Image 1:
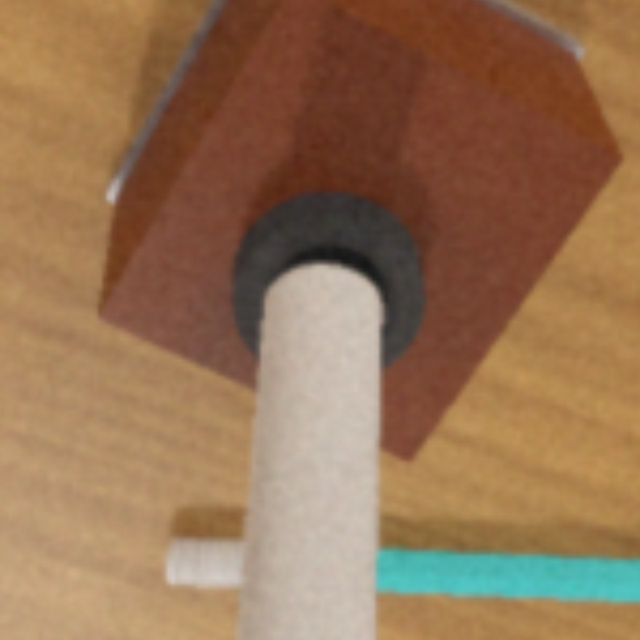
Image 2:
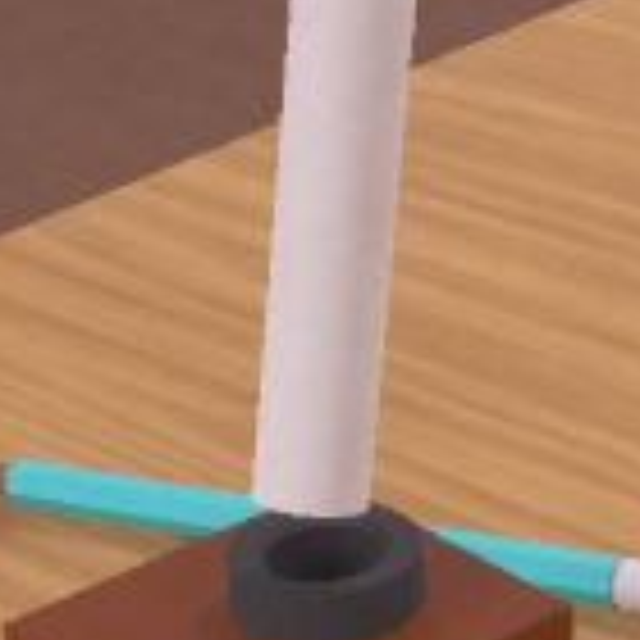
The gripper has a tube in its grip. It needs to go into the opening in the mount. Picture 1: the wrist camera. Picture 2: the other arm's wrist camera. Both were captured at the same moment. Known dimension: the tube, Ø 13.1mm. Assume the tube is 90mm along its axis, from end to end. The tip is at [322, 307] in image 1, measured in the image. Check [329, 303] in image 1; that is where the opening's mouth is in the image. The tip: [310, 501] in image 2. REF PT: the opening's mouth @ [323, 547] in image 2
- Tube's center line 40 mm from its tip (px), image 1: [307, 603]
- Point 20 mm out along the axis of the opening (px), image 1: [337, 393]
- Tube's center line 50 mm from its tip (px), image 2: [349, 46]
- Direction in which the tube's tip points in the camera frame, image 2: [-0.11, 0.93, 0.35]
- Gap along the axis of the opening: 8.2 mm
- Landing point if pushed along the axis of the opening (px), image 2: [317, 565]
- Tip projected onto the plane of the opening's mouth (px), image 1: [320, 272]

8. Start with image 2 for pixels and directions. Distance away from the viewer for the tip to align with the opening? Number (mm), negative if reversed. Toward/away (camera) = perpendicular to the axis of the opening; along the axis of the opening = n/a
4.1

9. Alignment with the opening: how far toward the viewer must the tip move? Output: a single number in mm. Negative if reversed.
-4.1

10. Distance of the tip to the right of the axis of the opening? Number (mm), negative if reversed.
-0.9

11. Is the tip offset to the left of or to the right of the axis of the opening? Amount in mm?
Left, 0.9 mm

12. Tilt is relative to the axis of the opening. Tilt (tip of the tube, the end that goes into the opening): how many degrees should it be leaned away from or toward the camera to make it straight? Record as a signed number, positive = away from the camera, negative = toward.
12.8°

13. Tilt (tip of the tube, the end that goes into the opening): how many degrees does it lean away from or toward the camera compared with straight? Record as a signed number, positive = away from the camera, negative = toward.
-12.8°

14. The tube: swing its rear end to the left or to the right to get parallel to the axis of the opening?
Left

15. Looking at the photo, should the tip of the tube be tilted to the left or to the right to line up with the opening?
To the right.
